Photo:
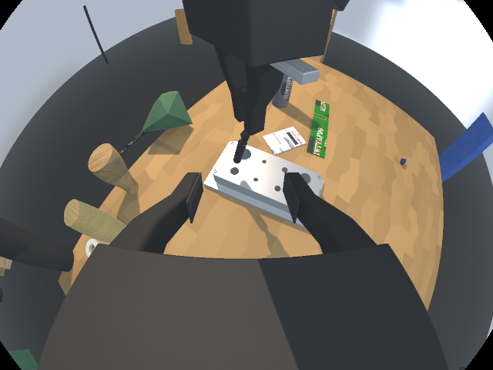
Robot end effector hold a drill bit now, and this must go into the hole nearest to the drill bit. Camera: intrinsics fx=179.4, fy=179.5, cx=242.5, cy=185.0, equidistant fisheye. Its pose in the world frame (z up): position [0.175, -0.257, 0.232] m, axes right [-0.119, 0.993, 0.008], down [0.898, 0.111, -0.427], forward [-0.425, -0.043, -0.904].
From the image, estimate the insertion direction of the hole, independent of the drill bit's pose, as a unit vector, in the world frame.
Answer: [0.00, 0.00, -1.00]
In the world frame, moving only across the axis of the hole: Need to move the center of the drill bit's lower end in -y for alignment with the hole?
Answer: yes
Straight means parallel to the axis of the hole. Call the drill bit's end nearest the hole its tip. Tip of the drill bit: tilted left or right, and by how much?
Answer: Left by 10°
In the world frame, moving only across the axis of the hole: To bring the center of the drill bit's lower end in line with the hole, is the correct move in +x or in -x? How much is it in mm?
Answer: +x, 0.3 mm
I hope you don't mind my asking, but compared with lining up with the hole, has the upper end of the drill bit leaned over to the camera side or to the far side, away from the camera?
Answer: Camera side
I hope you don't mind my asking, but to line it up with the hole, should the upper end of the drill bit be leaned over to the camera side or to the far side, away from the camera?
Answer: Far side
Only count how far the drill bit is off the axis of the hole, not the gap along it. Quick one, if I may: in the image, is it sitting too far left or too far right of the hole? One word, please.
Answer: right
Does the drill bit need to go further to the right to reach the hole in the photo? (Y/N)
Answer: N
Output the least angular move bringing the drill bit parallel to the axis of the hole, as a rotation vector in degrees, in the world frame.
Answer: [10, -2, 0]
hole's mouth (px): [234, 170]
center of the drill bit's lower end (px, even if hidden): [236, 160]
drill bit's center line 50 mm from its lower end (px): [245, 134]
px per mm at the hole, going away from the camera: 0.7
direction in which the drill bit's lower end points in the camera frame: [-0.18, 0.37, 0.91]
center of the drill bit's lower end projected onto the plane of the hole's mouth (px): [237, 171]
